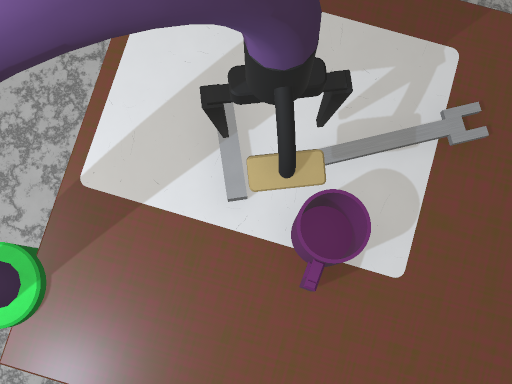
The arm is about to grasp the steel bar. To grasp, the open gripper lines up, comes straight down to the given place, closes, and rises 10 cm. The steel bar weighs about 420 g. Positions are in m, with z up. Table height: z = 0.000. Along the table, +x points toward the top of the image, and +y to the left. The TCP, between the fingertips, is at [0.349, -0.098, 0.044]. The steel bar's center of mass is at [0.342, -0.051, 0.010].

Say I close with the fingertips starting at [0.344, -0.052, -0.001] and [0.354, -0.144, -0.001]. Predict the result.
A finger hits the steel bar on the way in.
